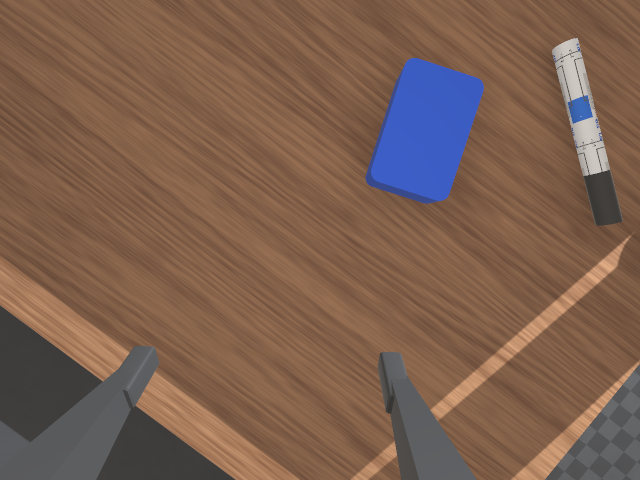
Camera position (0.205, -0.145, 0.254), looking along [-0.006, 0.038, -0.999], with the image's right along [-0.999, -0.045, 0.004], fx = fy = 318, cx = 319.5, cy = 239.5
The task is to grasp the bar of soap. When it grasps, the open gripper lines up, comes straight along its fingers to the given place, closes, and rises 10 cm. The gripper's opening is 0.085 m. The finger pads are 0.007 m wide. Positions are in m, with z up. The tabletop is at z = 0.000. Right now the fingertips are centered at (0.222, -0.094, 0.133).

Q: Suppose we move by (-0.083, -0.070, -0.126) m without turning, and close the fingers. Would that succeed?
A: No.
